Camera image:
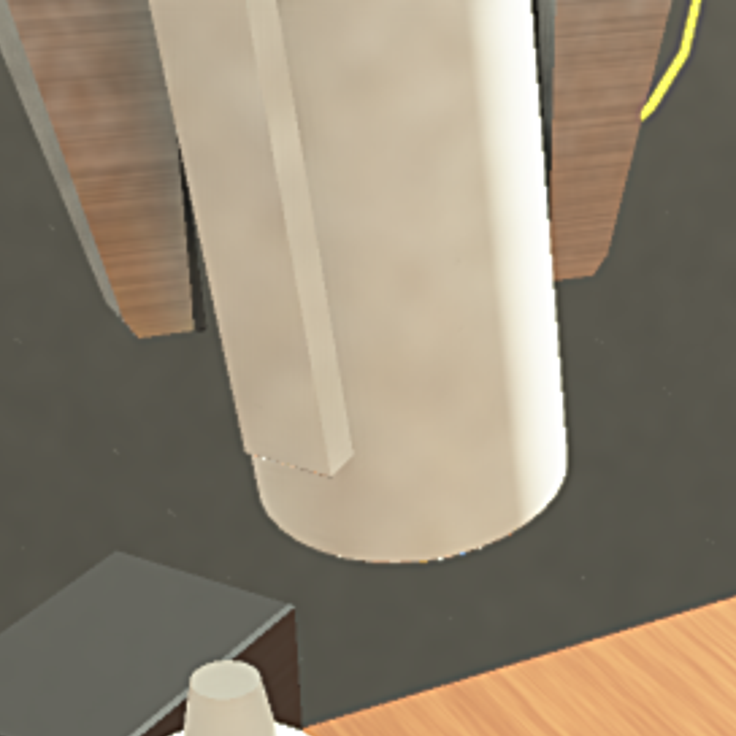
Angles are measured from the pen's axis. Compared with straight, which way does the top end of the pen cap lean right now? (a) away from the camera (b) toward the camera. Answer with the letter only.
b

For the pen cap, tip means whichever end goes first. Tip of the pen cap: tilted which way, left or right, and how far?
6° to the right

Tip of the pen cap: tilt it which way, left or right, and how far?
6° to the left

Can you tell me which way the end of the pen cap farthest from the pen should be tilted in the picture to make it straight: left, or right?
Right

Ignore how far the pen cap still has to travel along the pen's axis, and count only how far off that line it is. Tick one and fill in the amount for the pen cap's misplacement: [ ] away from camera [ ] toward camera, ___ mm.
Away from camera, 5.0 mm

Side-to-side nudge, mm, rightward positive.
-13.6 mm

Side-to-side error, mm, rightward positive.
13.6 mm
